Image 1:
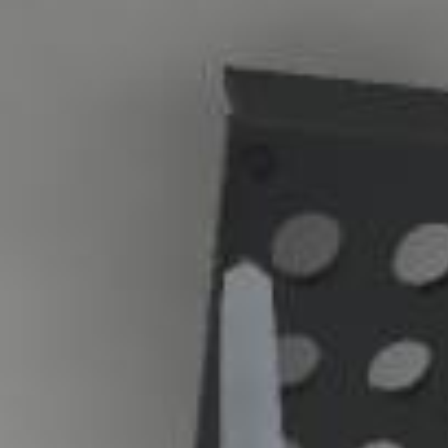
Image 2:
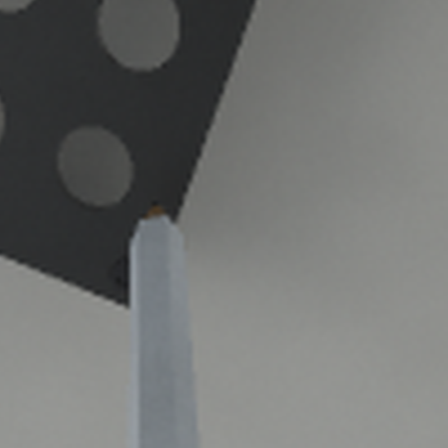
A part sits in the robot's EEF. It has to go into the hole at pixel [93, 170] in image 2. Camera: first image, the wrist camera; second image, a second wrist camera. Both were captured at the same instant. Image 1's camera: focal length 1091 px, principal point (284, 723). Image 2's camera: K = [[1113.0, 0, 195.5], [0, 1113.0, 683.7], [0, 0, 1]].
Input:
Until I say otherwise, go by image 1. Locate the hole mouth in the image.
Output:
(308, 251)
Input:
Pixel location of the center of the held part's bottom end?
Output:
(245, 253)
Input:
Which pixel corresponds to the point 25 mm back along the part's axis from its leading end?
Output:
(247, 311)
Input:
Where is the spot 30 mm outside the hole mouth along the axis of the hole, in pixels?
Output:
(341, 337)
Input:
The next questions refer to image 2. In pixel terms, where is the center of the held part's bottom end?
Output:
(156, 205)
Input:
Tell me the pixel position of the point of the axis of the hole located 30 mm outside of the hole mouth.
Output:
(65, 211)
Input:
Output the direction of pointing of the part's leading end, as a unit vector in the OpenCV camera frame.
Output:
[-0.04, -0.68, 0.73]
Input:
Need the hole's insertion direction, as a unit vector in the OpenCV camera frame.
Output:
[0.06, -0.58, 0.81]
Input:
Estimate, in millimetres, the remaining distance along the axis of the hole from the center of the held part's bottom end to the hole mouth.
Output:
3.4 mm
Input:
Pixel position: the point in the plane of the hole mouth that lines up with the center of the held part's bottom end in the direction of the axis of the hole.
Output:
(157, 200)
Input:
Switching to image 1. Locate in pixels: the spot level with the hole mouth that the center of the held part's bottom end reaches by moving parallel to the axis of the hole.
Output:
(242, 244)
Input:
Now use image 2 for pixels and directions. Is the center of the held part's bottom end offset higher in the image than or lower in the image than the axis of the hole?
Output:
Lower
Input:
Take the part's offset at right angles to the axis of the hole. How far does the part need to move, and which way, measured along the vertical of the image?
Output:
4.8 mm toward the top
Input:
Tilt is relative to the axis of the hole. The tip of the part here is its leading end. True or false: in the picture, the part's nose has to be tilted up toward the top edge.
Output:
False
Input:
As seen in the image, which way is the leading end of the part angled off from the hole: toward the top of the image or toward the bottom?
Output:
top
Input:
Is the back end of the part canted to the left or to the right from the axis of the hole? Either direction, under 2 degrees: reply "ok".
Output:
Right
